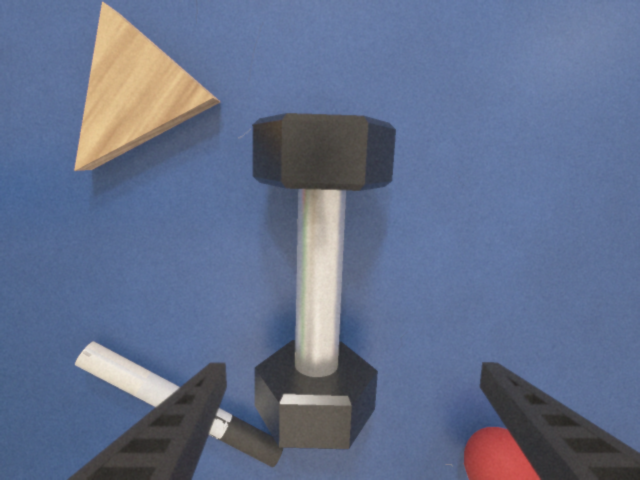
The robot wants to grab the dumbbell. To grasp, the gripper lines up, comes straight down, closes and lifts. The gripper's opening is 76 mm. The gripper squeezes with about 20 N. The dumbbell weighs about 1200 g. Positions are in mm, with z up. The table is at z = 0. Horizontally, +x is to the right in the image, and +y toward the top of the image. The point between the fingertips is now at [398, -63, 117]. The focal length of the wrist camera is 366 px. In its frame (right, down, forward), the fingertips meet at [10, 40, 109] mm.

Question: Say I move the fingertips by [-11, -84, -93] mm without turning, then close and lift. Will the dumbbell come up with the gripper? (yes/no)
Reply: no

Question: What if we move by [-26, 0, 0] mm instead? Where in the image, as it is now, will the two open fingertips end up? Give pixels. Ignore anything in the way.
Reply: [139, 374] and [394, 374]

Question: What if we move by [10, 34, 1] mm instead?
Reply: [255, 266] and [531, 266]

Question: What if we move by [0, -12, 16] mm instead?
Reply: [213, 450] and [502, 450]

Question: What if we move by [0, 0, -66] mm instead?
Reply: [260, 294] and [421, 293]

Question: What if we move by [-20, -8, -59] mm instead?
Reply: [215, 315] and [380, 315]

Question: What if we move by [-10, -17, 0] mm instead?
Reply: [197, 422] and [443, 422]

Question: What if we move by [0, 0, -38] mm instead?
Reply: [249, 319] and [440, 319]
